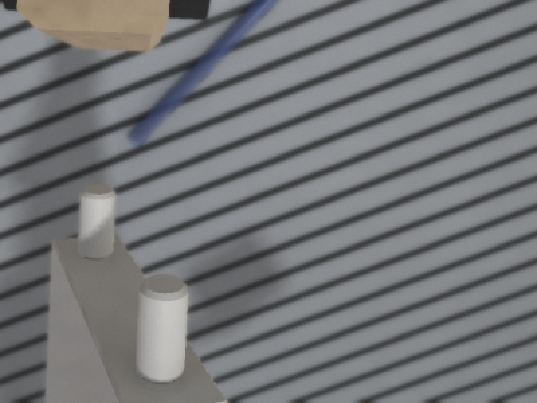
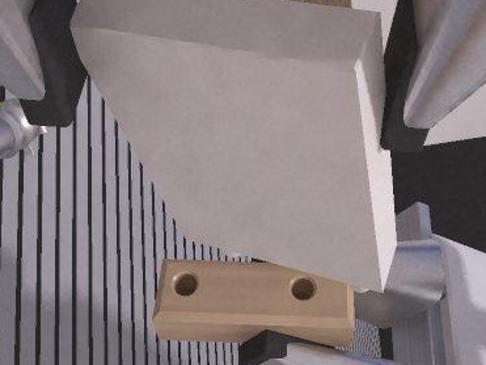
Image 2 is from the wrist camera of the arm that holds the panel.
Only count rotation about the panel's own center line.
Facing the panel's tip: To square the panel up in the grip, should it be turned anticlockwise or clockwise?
clockwise

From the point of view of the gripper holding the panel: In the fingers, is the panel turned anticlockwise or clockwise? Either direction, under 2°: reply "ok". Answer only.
clockwise
